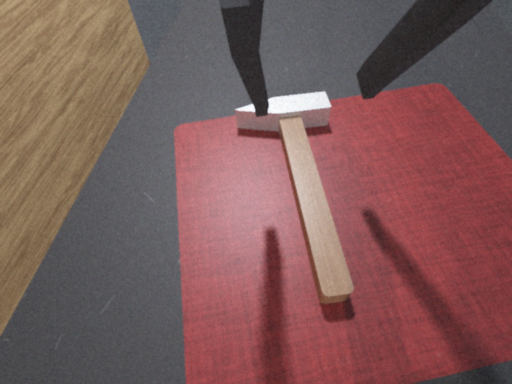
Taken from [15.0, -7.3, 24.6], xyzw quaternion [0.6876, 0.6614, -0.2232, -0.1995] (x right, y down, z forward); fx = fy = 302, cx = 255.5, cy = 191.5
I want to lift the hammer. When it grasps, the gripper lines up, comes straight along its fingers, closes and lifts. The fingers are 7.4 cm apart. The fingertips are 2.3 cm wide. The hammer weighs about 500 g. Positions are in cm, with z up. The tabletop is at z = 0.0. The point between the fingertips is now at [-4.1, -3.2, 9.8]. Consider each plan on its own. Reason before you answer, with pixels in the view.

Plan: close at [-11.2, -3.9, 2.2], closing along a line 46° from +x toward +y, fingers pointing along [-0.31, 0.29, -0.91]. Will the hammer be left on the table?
Open fingertips: [264, 97] and [317, 125]
Their height above the table: 2.2 cm
Way in: clear.
The fingers overlap it by 1.0 cm from their tips.
They meet a corner or a slope.
That's too steep for friction to hold.
Answer: Yes.

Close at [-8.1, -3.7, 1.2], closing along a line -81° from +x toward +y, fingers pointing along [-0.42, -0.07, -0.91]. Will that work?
Open fingertips: [259, 142] and [327, 131]
Their height above the table: 1.2 cm
Way in: clear.
The fingers overlap it by 1.3 cm from their tips.
Width at the pads: 2.4 cm
Once gripped, the pads press on it head-on.
Weight: about 500 g
Center of mass: [292, 120]
The pads can hold that.
Answer: Yes

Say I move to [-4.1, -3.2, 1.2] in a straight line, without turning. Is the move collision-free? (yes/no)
Path of the gripper's tip: [312, 93] to [303, 166]
Height above the table: 9.8 cm to 1.2 cm
Nothing is in the way.
Answer: yes

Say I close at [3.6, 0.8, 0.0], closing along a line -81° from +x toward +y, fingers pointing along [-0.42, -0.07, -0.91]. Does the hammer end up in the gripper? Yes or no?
Open fingertips: [316, 248] and [397, 232]
Their height above the table: 0.0 cm
Way in: a finger hits the hammer at [326, 263].
Answer: No

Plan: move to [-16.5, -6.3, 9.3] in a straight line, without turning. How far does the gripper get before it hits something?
Path of the gripper's tip: [312, 93] to [265, 21]
Height above the table: 9.8 cm to 9.3 cm
Nothing is in the way.
Answer: All the way

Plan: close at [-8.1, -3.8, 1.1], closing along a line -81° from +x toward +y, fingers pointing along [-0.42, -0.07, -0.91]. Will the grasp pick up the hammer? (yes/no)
Open fingertips: [258, 144] and [326, 132]
Their height above the table: 1.1 cm
Way in: clear.
The fingers overlap it by 1.5 cm from their tips.
Width at the pads: 2.4 cm
Once gripped, the pads press on it head-on.
Weight: about 500 g
Center of mass: [292, 120]
The pads can hold that.
Answer: yes
